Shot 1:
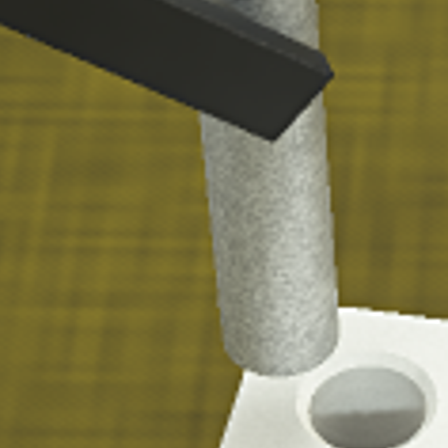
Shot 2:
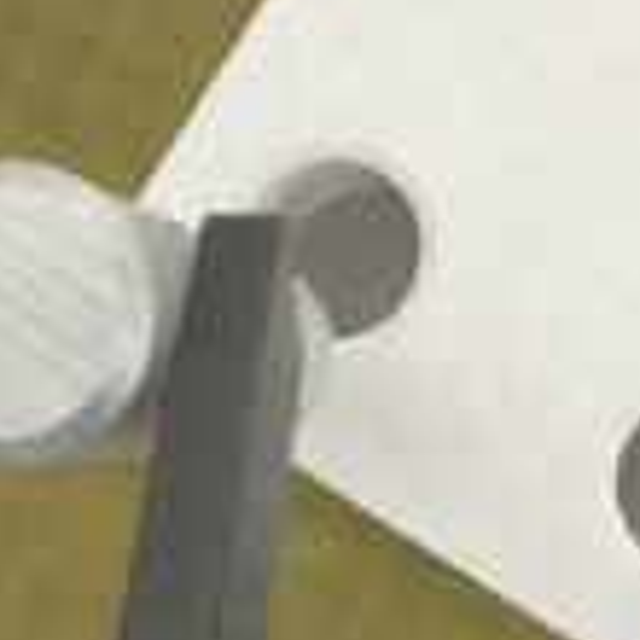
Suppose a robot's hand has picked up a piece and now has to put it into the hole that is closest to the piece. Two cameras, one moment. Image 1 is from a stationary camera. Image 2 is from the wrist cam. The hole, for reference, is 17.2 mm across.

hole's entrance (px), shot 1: [367, 402]
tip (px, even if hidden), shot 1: [281, 341]
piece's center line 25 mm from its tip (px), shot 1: [271, 218]
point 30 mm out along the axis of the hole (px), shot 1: [357, 257]
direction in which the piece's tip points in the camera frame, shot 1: [-0.03, 0.65, 0.76]
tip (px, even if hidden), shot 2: [241, 352]
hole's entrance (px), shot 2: [329, 247]
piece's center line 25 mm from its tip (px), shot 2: [185, 343]
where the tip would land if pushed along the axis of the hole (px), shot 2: [261, 356]
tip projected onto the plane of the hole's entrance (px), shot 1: [286, 391]
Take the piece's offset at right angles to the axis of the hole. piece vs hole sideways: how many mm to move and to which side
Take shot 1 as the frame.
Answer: 11.5 mm, right
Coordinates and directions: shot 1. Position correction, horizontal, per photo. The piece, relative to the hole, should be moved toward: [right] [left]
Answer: Right
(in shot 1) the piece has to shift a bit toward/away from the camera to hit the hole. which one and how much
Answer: toward, 3.3 mm
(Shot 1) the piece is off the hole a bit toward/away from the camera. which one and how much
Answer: away, 3.3 mm
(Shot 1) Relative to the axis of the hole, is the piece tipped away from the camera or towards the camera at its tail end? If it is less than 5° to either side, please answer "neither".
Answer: neither
